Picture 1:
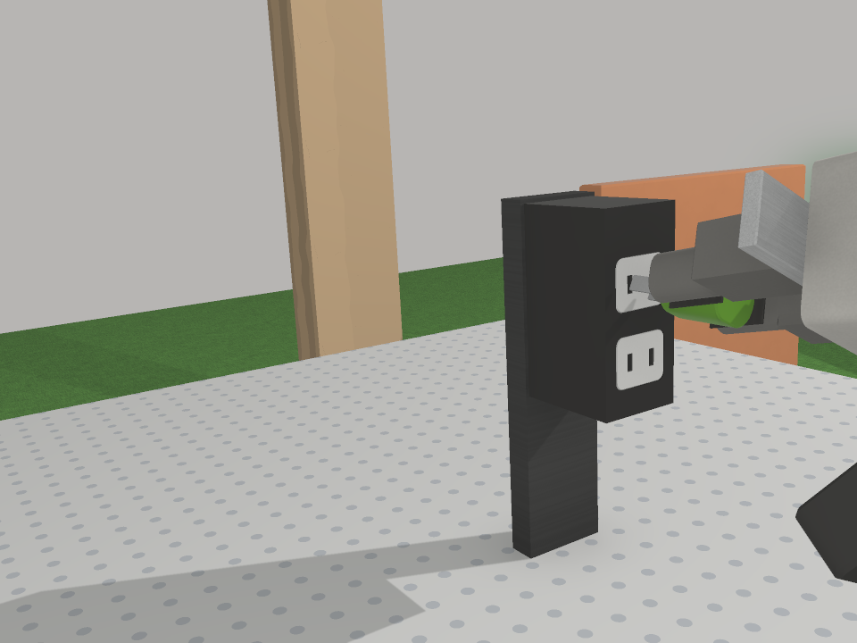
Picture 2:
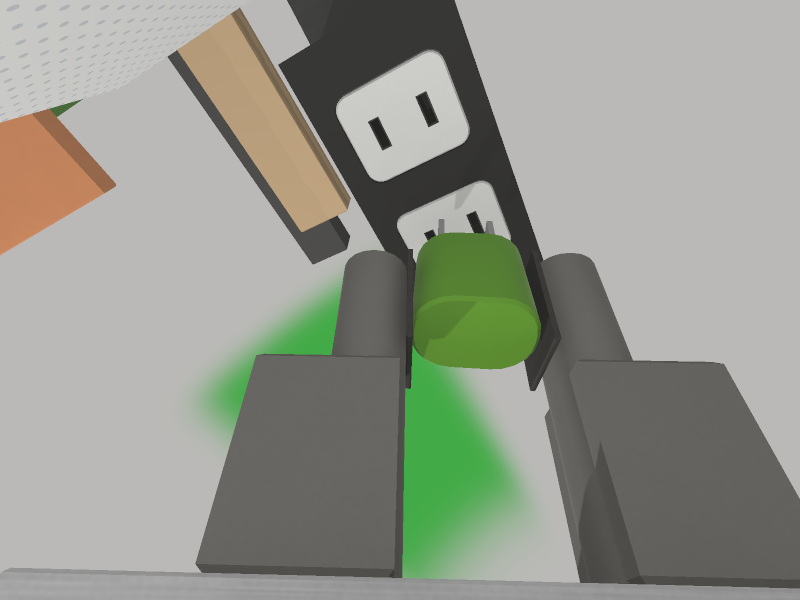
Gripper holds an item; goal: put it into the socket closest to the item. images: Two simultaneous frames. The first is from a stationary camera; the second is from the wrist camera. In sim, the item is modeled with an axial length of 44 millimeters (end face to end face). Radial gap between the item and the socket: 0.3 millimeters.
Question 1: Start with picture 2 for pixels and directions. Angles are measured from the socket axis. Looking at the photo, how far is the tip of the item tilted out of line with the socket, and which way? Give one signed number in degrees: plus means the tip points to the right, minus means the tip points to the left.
3°

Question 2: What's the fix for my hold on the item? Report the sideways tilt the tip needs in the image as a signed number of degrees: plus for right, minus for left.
-3°

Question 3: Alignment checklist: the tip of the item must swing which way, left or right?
left

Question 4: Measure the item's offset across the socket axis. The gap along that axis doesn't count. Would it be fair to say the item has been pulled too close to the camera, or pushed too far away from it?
pulled

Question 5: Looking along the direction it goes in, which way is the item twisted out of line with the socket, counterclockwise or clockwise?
It's twisted 26° clockwise out of line.

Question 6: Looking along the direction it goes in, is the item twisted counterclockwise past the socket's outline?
No.

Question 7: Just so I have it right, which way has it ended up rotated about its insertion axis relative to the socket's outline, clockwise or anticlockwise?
Clockwise

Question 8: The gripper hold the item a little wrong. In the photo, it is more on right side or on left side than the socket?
Right side

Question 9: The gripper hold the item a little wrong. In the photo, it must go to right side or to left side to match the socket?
Left side

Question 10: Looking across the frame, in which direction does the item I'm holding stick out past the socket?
To the right.
